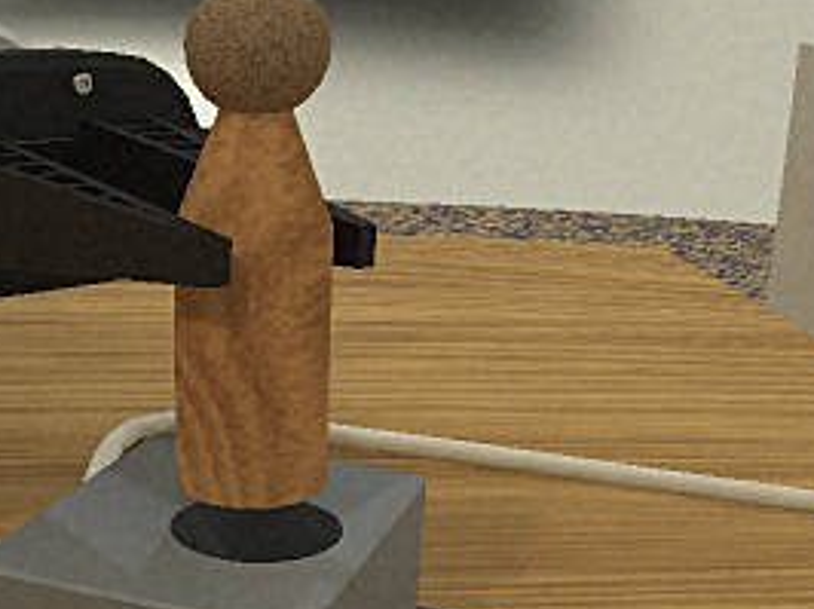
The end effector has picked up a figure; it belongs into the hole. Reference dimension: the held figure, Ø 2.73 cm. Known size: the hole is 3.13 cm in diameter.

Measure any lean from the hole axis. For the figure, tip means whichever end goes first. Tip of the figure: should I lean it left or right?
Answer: Left.
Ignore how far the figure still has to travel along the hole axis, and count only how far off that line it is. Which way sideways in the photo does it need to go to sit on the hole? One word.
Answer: right
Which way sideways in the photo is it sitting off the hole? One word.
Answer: left
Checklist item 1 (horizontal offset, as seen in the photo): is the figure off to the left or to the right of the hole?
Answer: Left
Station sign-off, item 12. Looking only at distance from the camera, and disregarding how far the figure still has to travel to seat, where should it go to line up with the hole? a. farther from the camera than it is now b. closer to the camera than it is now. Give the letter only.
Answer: b
